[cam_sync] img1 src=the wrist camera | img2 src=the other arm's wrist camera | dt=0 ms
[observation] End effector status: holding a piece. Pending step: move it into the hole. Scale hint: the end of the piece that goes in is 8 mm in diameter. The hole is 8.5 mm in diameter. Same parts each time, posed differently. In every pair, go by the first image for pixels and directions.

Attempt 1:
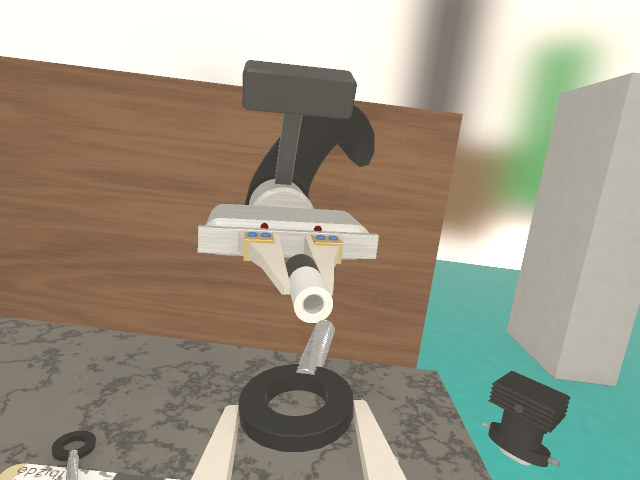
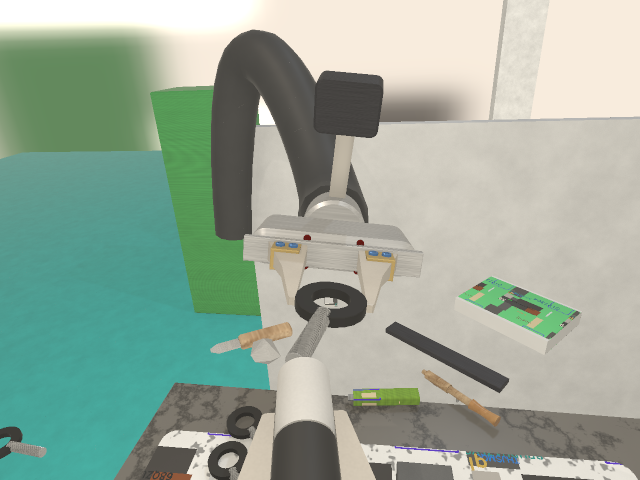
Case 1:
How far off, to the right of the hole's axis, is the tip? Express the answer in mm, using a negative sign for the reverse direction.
0.9
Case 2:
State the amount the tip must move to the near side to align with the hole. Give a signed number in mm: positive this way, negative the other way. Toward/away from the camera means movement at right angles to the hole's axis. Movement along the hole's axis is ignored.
4.8
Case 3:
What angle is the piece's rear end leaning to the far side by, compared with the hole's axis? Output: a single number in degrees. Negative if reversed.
-7
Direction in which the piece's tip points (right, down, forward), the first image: [0.19, -0.26, 0.95]

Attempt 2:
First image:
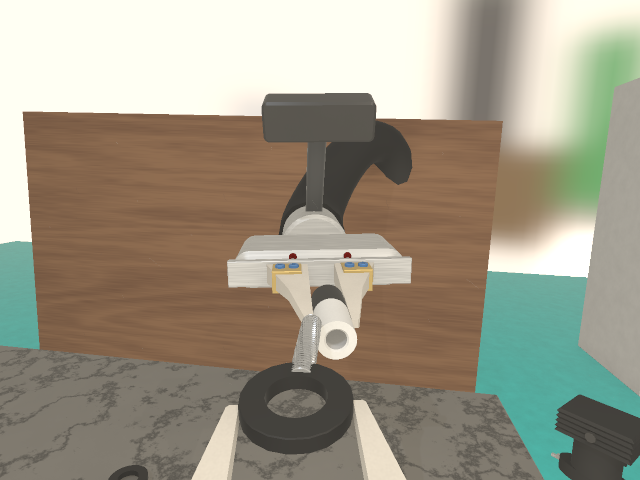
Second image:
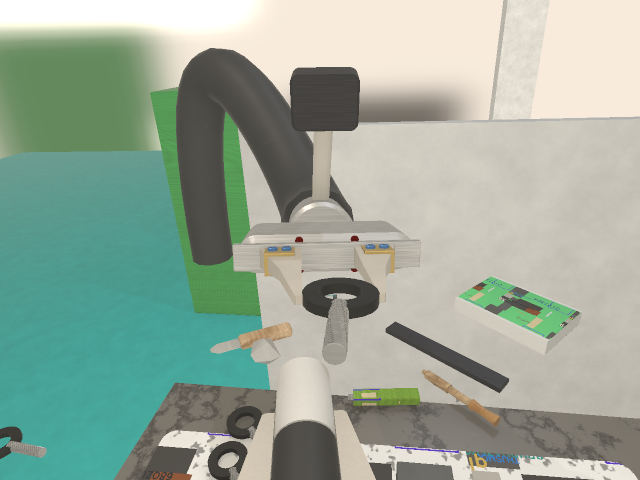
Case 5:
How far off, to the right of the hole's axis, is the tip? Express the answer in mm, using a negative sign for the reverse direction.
-8.4
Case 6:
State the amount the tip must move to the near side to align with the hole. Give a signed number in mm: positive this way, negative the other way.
-9.6
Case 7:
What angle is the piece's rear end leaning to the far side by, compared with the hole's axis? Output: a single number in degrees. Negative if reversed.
4
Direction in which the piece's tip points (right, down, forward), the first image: [0.08, -0.31, 0.95]

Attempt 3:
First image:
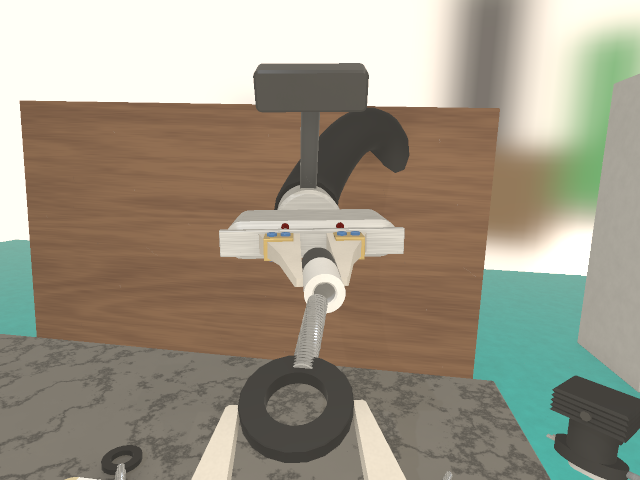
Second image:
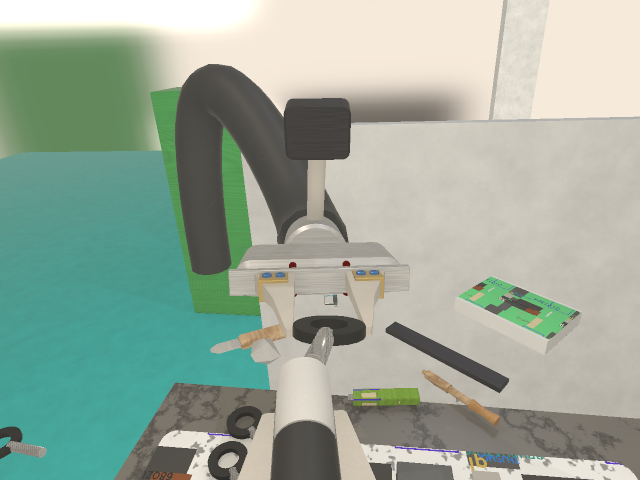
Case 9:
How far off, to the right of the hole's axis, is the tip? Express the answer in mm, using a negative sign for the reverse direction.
-3.2
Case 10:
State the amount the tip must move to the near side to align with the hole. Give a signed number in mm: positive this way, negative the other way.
0.1
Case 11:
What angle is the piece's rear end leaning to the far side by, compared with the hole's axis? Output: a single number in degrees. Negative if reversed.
16
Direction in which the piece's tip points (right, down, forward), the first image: [0.13, -0.50, 0.85]

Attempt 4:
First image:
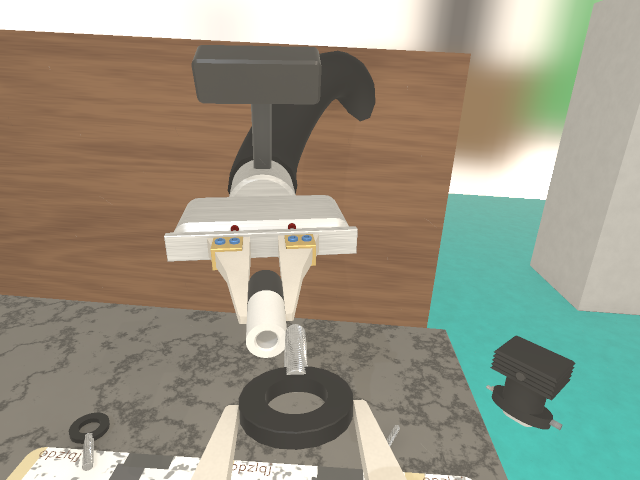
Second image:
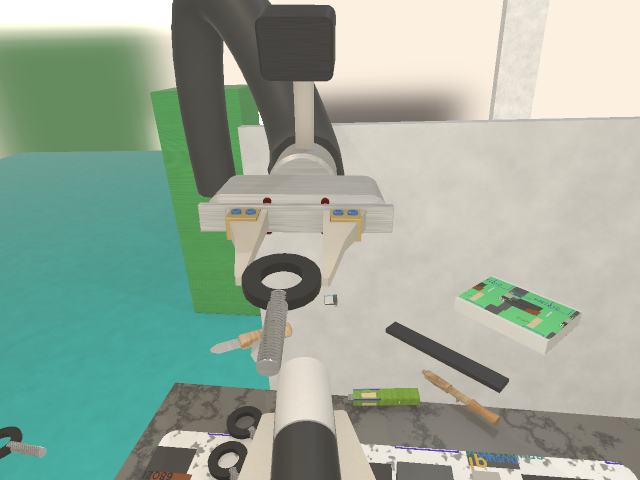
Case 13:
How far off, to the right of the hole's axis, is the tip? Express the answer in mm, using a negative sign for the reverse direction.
11.2
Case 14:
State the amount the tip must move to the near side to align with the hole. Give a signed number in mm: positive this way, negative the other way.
-2.9
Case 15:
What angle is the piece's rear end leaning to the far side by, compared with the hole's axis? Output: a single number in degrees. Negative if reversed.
-11
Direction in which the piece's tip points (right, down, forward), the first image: [-0.07, -0.21, 0.98]

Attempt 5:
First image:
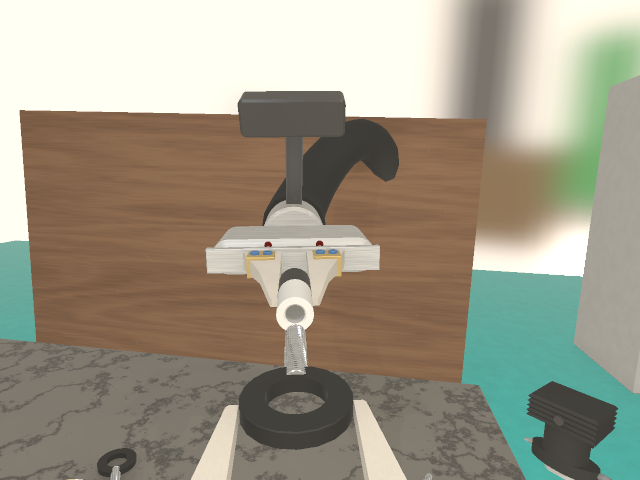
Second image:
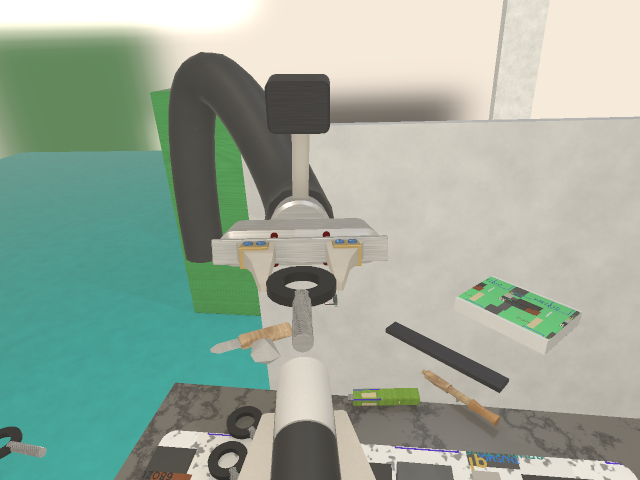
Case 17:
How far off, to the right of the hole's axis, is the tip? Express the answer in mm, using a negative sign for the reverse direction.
0.0
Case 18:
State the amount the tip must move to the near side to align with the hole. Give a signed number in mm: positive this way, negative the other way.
0.0
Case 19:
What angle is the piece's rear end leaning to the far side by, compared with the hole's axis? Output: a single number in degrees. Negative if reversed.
0
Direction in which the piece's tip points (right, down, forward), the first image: [-0.07, -0.21, 0.98]

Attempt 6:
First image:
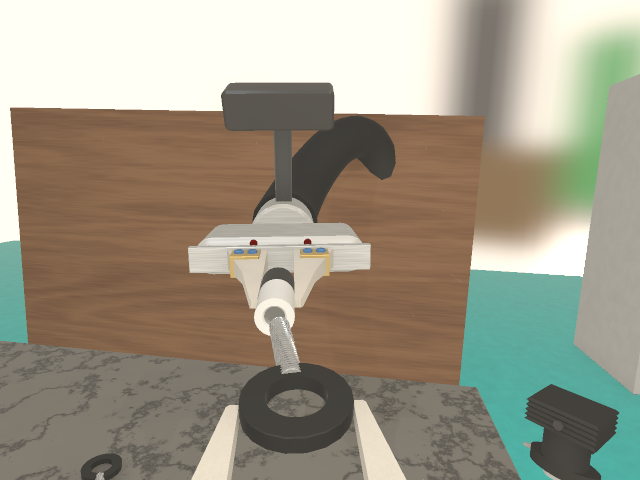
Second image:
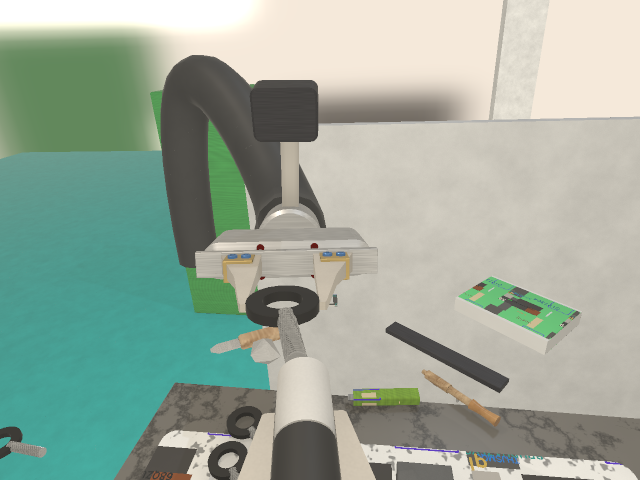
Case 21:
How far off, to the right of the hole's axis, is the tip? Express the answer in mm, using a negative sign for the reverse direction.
2.1
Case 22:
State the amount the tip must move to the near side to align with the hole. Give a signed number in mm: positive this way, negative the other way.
-0.3
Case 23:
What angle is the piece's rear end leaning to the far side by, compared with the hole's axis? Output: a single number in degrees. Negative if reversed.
4
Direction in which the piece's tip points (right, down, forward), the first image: [-0.20, -0.29, 0.94]
